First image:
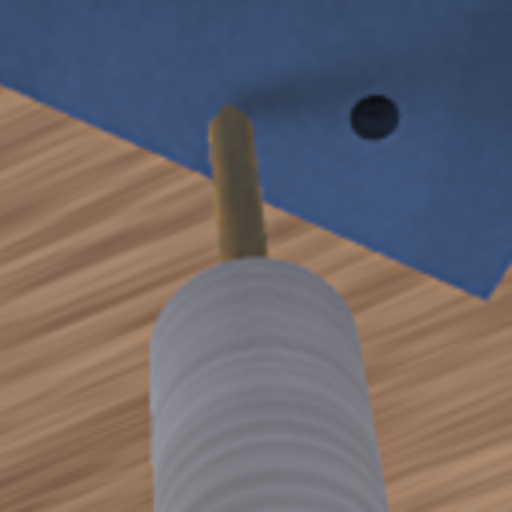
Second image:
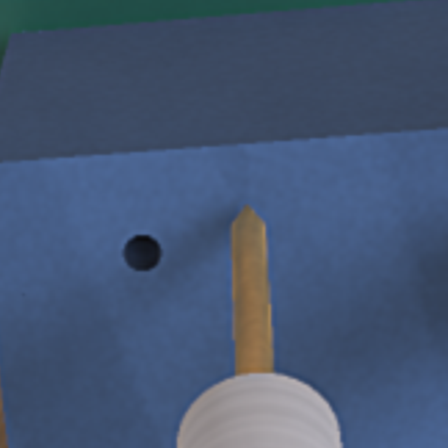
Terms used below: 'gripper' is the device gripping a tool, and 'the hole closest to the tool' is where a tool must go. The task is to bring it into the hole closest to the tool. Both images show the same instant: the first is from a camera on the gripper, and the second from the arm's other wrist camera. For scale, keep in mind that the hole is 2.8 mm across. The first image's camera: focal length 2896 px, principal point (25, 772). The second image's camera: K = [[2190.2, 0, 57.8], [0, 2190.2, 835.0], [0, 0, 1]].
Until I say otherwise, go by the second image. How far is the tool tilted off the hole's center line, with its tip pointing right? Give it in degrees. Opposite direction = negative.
-1
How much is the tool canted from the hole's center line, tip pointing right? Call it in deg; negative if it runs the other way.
-1
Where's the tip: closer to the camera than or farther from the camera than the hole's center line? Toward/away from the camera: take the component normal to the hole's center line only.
closer
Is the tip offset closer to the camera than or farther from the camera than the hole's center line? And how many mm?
3.7 mm closer
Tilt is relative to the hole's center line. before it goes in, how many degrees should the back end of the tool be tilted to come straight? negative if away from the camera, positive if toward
+5°
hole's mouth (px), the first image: (374, 117)
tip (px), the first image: (228, 106)
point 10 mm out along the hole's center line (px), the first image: (383, 202)
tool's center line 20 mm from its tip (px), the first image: (243, 250)
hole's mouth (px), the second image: (142, 253)
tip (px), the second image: (247, 207)
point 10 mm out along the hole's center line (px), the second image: (137, 307)
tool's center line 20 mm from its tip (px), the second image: (253, 345)
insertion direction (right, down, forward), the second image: [0.07, -0.58, 0.81]
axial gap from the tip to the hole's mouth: 0.2 mm
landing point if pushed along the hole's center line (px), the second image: (247, 206)
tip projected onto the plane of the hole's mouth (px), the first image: (228, 105)
